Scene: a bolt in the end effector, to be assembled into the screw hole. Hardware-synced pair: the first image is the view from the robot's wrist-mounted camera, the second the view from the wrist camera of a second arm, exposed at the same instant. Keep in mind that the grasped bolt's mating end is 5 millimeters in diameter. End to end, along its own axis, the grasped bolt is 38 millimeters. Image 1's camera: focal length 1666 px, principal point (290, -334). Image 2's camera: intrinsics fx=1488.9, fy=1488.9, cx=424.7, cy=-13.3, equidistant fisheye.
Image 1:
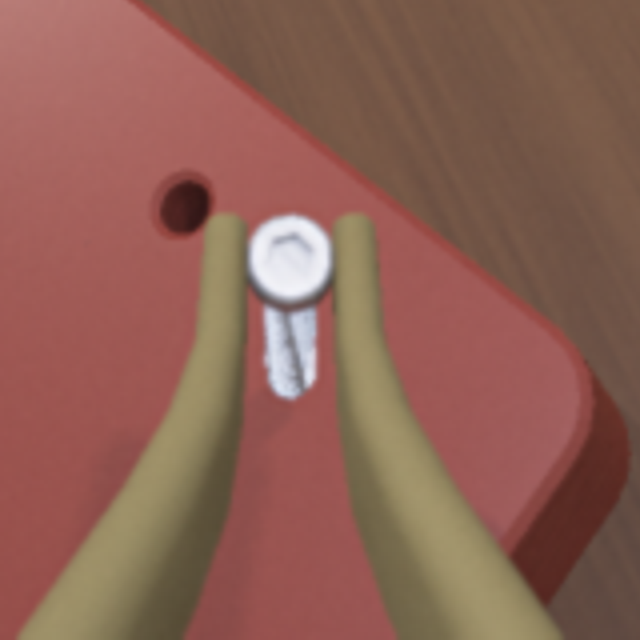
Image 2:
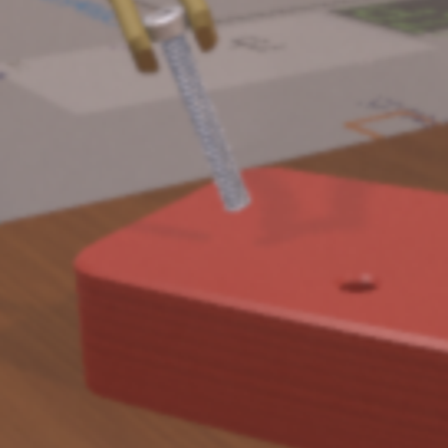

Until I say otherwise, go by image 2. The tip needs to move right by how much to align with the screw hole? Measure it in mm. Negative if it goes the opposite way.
20.4

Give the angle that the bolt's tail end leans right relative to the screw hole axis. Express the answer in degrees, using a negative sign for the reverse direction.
-18

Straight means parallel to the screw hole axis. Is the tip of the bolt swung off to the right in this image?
Yes.

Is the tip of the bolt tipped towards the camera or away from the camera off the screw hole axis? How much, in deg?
away, 4 deg

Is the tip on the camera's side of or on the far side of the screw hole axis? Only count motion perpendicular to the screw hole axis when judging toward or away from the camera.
far side

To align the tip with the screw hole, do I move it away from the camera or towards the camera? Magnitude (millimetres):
towards, 19.2 mm
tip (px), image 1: (290, 374)
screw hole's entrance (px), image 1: (182, 204)
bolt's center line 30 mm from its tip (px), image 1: (290, 285)
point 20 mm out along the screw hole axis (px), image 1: (116, 144)
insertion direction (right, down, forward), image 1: [0.32, 0.58, 0.75]
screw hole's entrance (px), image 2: (357, 283)
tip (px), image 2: (238, 205)
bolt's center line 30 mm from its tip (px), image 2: (179, 56)
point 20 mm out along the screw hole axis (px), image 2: (355, 171)
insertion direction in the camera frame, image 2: [0.01, 0.98, 0.19]
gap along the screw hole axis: 7.9 mm
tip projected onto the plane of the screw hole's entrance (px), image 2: (240, 246)
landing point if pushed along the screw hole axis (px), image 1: (313, 393)
